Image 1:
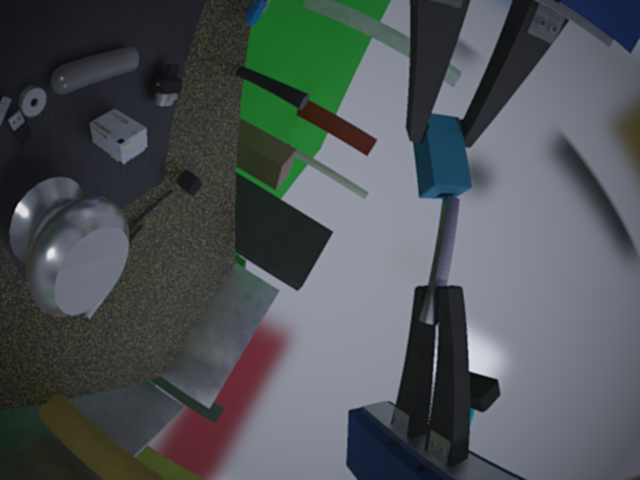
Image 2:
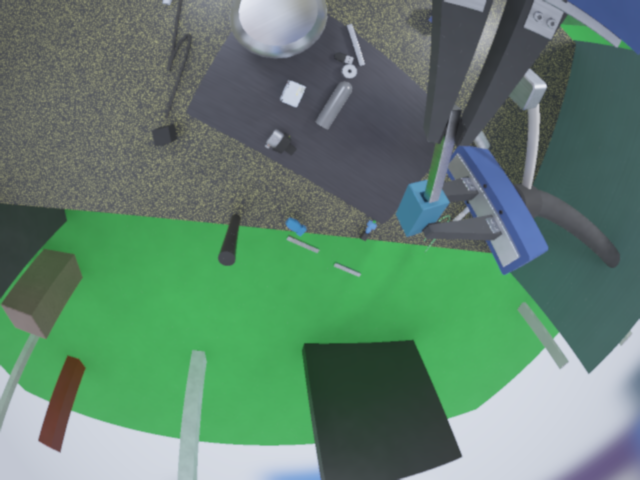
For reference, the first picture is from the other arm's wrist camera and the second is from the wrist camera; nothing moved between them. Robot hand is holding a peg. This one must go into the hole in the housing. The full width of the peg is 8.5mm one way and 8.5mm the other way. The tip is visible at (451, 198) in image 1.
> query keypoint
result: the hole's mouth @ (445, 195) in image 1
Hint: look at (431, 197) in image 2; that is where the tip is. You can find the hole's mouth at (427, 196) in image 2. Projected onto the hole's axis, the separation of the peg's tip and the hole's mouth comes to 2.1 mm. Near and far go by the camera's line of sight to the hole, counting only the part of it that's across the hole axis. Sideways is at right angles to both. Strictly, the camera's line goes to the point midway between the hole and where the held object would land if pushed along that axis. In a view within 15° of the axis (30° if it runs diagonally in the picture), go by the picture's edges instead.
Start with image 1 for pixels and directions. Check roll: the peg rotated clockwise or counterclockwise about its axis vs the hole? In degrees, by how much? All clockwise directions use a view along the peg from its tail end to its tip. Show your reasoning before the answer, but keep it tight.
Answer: Across its tip, its midline runs from (444, 196) to (457, 200)
Matched to the hole, that would run from (444, 196) to (457, 200)
So it's rolled about 0°
Final answer: 0 degrees
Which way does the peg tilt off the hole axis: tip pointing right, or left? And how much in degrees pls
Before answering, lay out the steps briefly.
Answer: Tip at (451, 198)
50 mm back along its center line: (437, 283)
If it were straight, that would be at (455, 285)
The difference has a component of 18.2 px left
At about 1.73 px/mm, that's 18.2 / 1.73 = 10.5 mm
Its tail end leans asin(10.5 / 50) = 12° that way, so its tip points right
Final answer: 12 degrees right
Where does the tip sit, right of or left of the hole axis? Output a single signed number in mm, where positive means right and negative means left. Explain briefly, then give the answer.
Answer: Tip at (451, 198), hole at (445, 195)
Gap along the axis ≈ 2.1 mm
Pushed straight in, it lands at (450, 195)
Its miss has a component of 5.5 px right
Scale that way ≈ 1.64 px/mm
Offset = 5.5 / 1.64 = 3.4 mm
Final answer: 3.4
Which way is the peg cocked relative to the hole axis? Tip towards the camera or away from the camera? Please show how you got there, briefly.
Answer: If it were straight, the peg would be seen about 75° from end-on
It's seen about 69° from end-on
Its tail end leans 75 - 69 = 6° towards the camera, so its tip points away from the camera
Final answer: Away
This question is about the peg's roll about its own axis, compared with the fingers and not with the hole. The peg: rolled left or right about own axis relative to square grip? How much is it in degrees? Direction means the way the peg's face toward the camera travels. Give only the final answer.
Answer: 19 degrees left
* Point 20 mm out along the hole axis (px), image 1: (448, 229)
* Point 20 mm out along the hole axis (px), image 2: (435, 180)
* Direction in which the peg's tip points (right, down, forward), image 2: [0.09, 0.61, 0.79]
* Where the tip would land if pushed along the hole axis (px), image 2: (430, 199)
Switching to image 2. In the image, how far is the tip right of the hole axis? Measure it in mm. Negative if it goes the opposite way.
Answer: 3.2
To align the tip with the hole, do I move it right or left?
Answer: Left
